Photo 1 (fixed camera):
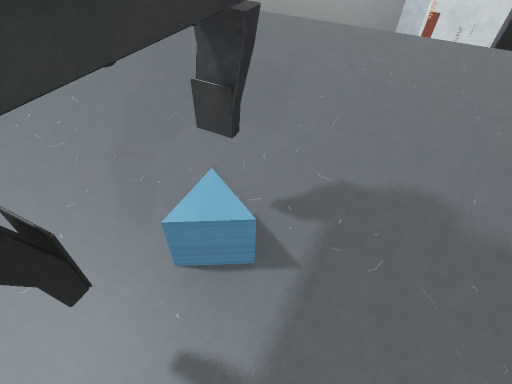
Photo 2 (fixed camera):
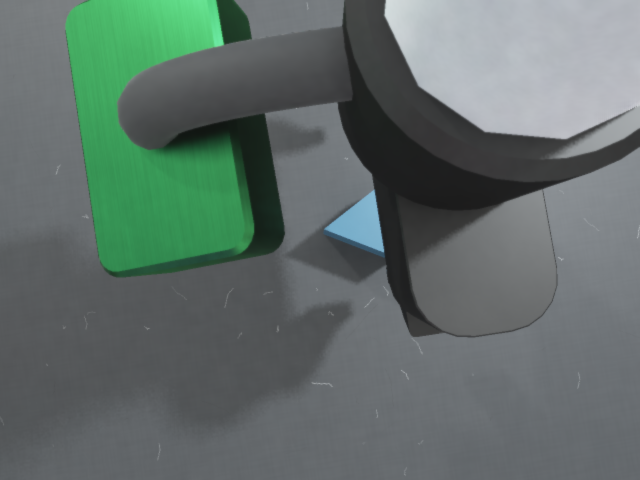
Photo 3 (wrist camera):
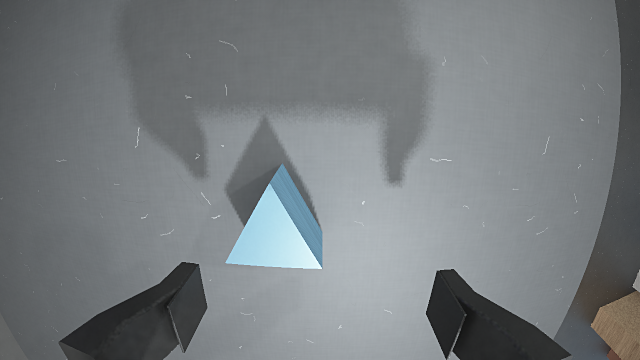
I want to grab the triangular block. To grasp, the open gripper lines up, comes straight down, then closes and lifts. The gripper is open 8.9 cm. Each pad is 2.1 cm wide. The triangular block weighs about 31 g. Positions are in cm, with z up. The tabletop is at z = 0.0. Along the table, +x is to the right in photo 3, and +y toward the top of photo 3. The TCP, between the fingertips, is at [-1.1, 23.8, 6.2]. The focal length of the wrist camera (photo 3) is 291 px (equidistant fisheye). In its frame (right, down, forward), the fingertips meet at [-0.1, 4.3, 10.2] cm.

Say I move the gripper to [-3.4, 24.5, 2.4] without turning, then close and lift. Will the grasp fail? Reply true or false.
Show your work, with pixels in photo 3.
Open fingertips: [187, 229] and [362, 238]
Their height above the table: 2.4 cm
Way in: clear.
The fingers overlap it by 1.5 cm from their tips.
Width at the pads: 4.4 cm
Once gripped, the pads press on it head-on.
Weight: about 31 g
Center of mass: [277, 223], 0.7 cm horizontally from the middle of where it's gripped
The pads can hold that.
Answer: false

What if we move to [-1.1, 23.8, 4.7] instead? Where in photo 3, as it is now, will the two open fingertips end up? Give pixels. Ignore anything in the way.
[215, 266] and [420, 272]

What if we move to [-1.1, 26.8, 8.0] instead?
[167, 240] and [465, 248]

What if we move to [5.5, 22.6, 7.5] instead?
[374, 337] and [556, 308]

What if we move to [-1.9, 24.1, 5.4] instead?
[190, 268] and [406, 277]

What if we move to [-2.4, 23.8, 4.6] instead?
[188, 263] and [390, 273]
